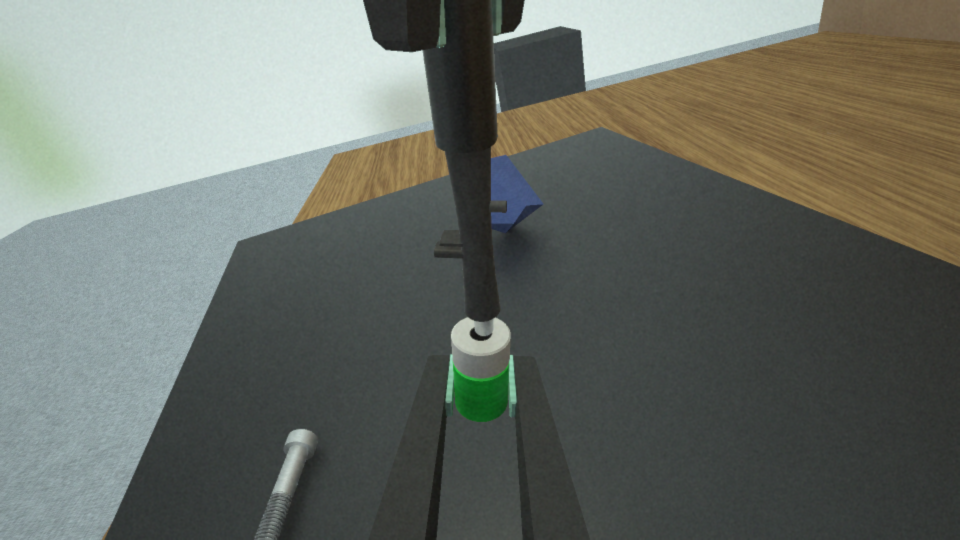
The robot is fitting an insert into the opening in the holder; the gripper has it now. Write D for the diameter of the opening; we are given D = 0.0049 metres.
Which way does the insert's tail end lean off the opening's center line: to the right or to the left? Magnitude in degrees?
3° left
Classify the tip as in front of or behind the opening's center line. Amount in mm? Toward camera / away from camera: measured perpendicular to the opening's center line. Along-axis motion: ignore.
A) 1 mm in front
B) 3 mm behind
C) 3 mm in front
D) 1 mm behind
A
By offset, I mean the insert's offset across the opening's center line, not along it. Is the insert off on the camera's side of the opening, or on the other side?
the camera's side
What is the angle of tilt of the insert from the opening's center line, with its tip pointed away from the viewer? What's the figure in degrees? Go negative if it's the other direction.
+6
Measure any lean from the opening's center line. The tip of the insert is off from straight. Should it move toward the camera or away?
toward
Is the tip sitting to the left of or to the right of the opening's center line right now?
Right
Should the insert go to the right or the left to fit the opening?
It should go to the left.
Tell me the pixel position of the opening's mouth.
(480, 333)
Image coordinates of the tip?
(484, 329)
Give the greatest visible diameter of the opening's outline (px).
21
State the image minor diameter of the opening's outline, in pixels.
14
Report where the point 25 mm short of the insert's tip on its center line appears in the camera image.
(476, 238)
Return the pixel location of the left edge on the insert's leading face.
(474, 329)
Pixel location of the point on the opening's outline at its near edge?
(480, 340)
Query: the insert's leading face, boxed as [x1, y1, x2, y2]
[474, 321, 493, 336]
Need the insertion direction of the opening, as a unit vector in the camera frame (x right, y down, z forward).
[0.01, 0.83, 0.56]
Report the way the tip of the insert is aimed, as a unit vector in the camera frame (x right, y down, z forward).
[0.07, 0.76, 0.65]
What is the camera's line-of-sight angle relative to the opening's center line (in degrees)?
48
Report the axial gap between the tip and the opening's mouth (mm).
3
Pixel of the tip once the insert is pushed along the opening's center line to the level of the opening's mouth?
(484, 337)
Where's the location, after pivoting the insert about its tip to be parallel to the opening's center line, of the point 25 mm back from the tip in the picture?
(484, 230)
